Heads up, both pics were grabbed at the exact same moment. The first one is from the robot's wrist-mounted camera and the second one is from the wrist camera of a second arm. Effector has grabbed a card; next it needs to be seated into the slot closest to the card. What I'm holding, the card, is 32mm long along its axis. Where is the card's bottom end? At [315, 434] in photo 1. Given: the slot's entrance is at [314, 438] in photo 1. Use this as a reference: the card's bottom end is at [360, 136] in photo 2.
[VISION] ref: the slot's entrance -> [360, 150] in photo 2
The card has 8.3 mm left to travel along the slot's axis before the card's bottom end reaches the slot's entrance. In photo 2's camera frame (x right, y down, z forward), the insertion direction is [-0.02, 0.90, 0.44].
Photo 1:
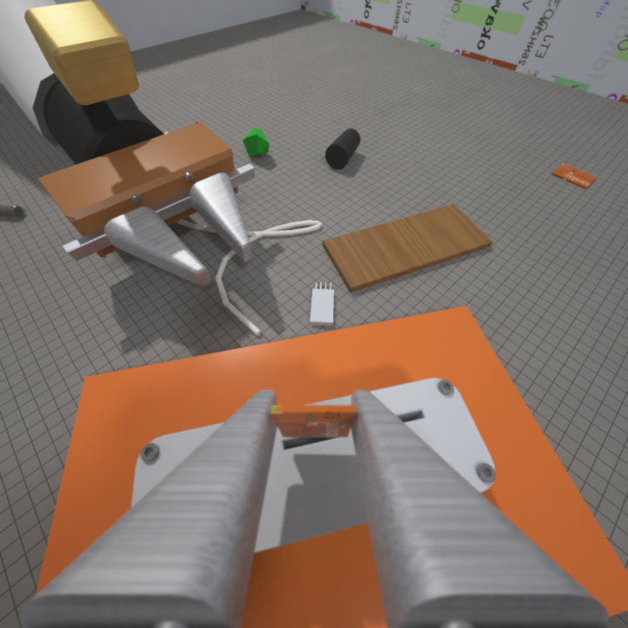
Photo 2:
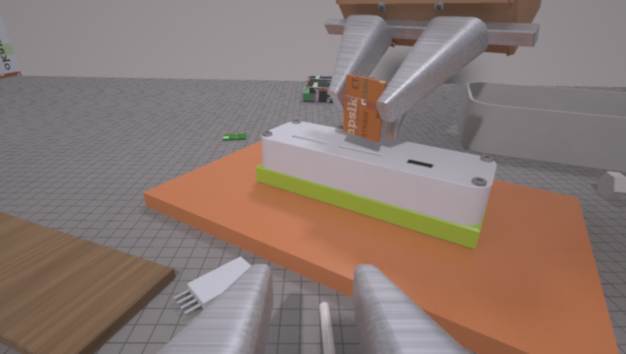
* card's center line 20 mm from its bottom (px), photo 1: [314, 420]
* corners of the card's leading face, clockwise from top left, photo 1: [283, 431], [347, 431], [347, 437], [283, 437]
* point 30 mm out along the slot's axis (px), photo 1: [314, 421]
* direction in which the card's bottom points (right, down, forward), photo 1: [0.03, 0.57, 0.82]
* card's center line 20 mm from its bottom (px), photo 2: [364, 101]
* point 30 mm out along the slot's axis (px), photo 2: [364, 97]
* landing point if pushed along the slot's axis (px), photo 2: [359, 150]
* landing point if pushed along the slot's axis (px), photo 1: [315, 438]

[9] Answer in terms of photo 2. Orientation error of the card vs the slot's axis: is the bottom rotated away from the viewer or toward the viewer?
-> away

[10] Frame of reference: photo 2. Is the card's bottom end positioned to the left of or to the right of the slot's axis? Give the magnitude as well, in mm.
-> 0 mm

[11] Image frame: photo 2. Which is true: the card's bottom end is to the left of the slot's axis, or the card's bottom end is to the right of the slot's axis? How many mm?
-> 0 mm

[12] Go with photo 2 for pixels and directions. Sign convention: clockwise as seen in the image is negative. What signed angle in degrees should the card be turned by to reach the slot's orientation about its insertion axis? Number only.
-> 12
